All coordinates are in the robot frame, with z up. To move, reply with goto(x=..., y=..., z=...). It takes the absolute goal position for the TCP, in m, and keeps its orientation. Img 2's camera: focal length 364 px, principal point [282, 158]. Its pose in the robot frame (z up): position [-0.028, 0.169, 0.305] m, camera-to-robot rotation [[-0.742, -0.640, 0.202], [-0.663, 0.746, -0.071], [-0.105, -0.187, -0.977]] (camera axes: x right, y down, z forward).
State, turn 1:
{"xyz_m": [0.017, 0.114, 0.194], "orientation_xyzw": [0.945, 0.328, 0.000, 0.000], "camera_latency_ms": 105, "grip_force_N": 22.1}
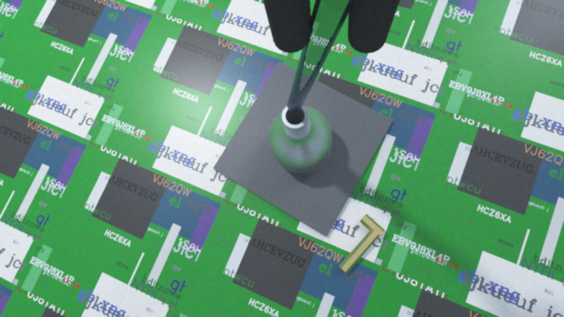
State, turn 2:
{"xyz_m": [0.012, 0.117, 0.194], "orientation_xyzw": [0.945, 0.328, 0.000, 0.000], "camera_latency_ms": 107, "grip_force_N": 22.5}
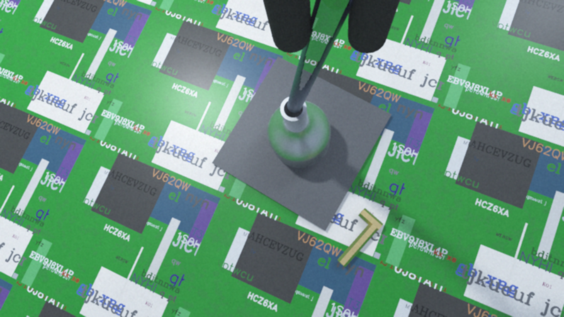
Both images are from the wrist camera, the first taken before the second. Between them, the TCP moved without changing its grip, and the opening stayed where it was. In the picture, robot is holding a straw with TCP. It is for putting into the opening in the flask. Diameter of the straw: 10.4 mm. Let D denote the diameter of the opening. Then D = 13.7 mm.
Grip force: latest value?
22.5 N

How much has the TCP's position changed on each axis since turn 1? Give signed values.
[-0.005, 0.003, 0.000]
